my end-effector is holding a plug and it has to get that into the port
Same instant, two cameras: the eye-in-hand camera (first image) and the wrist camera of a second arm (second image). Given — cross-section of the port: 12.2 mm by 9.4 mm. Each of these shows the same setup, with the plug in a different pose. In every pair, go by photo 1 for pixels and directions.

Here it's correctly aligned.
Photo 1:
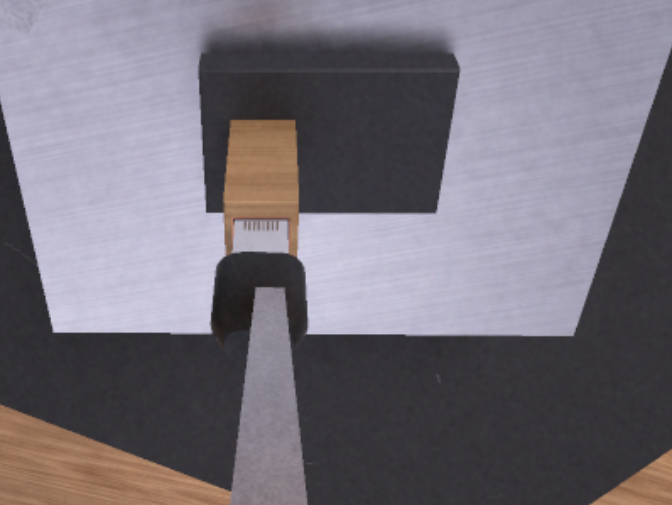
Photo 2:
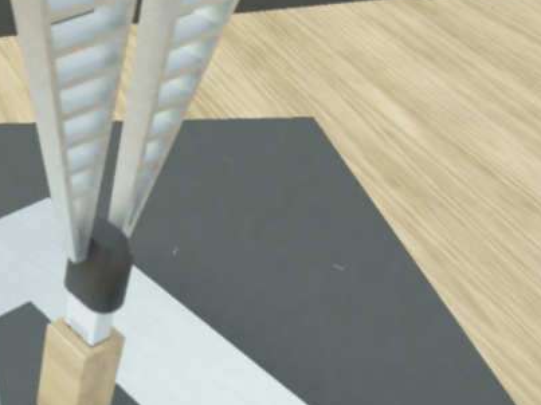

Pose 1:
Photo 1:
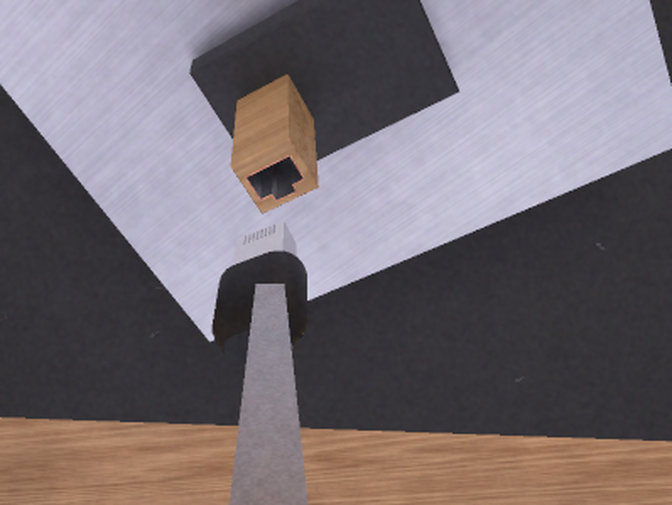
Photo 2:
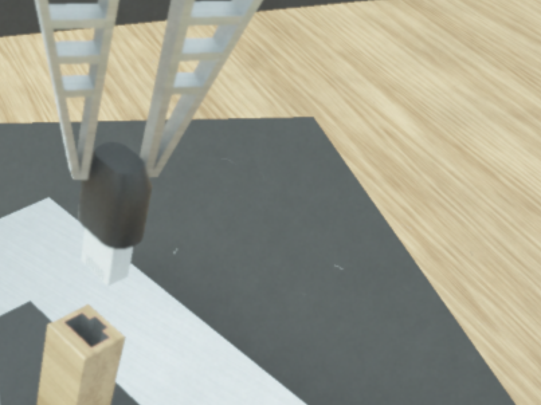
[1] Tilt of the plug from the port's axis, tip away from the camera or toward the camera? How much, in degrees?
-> Away, 3°

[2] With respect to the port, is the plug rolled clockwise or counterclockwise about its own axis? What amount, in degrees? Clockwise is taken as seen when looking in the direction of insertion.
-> Clockwise, 4°

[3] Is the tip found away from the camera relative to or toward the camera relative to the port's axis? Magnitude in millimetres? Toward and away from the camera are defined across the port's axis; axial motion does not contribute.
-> Away, 1 mm

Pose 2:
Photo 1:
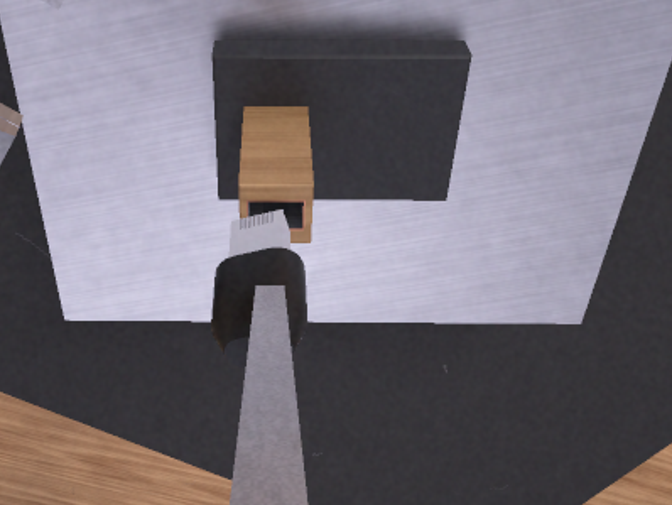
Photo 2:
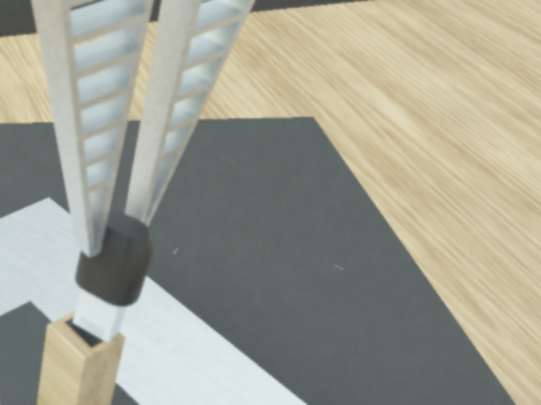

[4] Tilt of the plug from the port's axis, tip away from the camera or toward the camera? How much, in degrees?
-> Toward, 4°

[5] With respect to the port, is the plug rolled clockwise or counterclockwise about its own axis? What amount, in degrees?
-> Counterclockwise, 16°

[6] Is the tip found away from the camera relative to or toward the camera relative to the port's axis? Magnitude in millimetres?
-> 0 mm

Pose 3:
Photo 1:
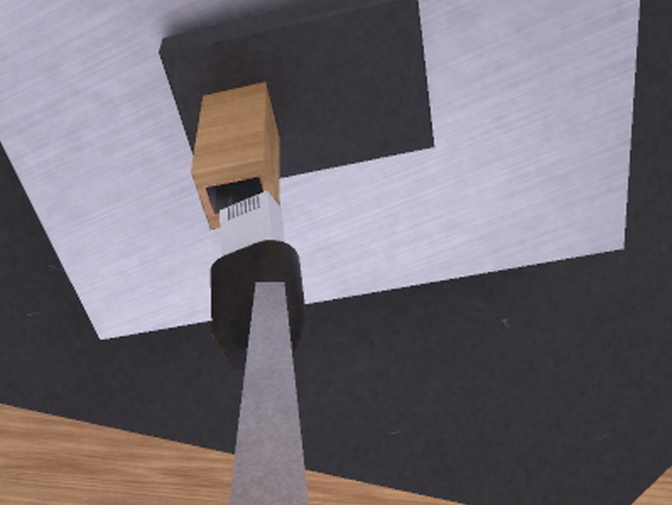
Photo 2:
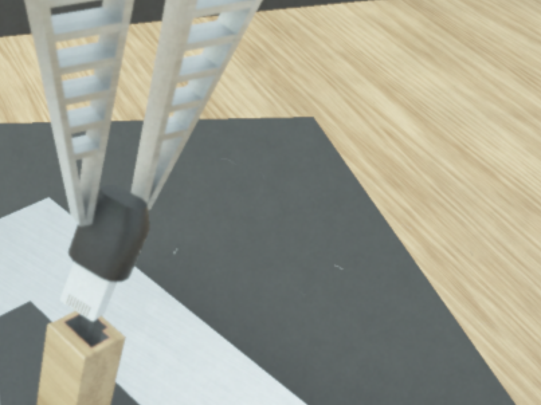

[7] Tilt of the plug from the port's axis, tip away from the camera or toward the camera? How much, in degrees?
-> Toward, 14°

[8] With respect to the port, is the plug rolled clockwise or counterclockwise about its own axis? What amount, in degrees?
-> Counterclockwise, 15°

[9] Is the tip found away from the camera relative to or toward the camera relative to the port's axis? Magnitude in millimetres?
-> Toward, 1 mm

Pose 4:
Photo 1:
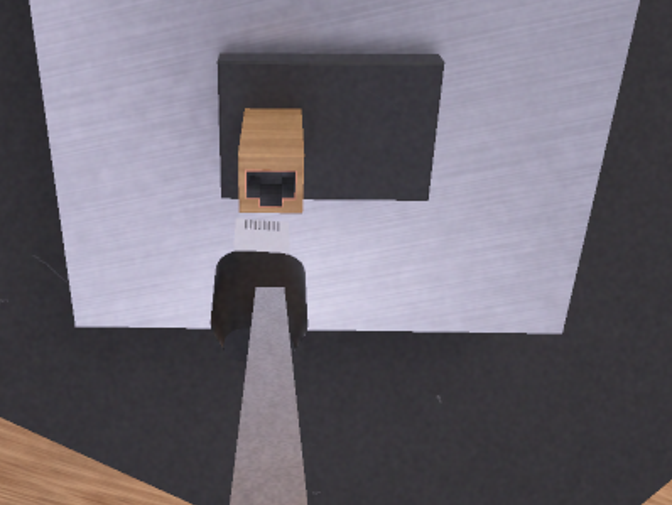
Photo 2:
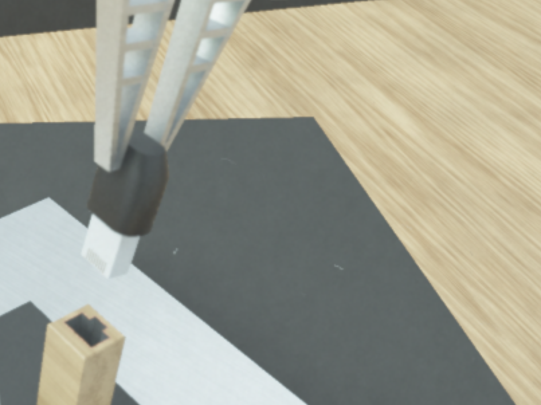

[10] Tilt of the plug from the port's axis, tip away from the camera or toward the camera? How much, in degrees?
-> Toward, 9°

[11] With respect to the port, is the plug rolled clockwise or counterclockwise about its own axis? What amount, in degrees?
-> Clockwise, 4°

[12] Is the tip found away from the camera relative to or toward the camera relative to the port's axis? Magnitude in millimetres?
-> 0 mm

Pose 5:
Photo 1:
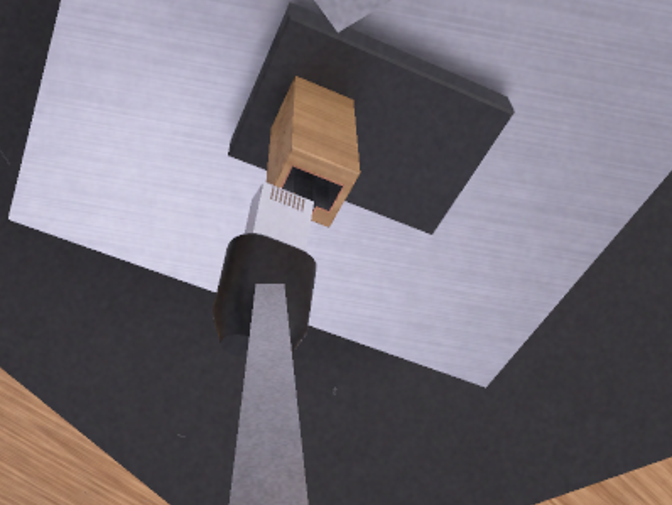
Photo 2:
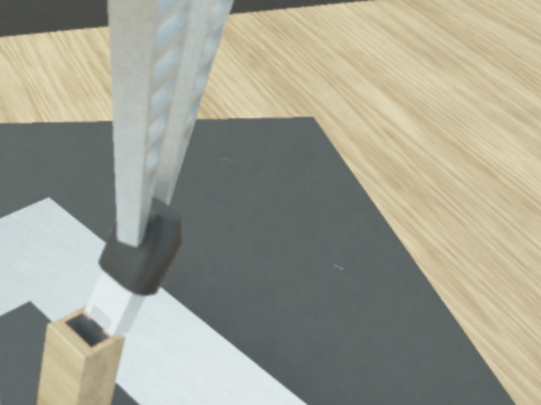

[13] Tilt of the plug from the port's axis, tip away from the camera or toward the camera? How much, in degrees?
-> Toward, 18°

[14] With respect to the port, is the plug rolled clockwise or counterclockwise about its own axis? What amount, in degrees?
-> Clockwise, 2°

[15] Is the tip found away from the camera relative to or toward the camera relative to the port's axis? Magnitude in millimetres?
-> Toward, 3 mm
